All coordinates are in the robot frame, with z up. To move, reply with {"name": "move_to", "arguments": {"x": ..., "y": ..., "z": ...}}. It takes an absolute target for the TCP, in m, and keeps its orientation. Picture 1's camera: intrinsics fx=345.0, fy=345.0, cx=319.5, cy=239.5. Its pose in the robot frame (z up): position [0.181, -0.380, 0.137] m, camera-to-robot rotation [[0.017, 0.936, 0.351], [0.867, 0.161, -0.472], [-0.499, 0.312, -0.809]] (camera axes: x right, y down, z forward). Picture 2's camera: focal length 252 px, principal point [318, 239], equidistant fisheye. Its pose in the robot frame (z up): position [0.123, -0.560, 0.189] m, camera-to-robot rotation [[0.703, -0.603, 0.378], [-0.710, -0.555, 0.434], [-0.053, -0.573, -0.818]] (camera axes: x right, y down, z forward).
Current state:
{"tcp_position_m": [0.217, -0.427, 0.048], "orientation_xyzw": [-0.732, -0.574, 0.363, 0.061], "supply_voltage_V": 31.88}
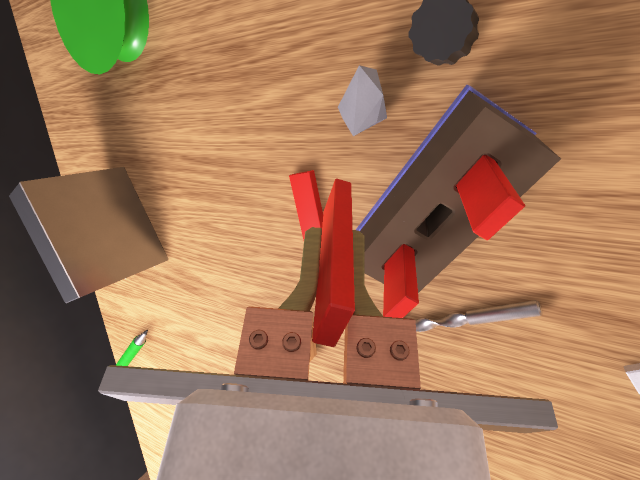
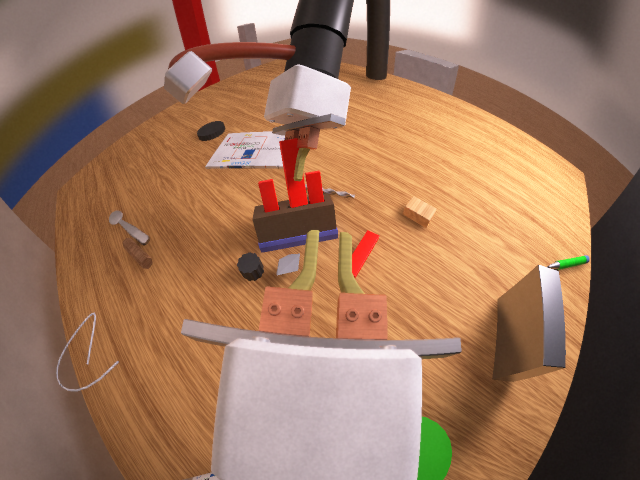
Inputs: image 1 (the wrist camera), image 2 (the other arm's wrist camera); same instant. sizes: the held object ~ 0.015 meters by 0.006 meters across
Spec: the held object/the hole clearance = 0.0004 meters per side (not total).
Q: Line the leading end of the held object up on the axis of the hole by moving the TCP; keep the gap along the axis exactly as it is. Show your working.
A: Now at [0.217, -0.427, 0.048]
Move by [0.018, 0.034, -0.016]
x: 0.217 + 0.018 = 0.235
y: -0.427 + 0.034 = -0.393
z: 0.048 - 0.016 = 0.032
Answer: {"name": "move_to", "arguments": {"x": 0.235, "y": -0.393, "z": 0.032}}
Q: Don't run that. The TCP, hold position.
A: {"name": "move_to", "arguments": {"x": 0.217, "y": -0.427, "z": 0.048}}
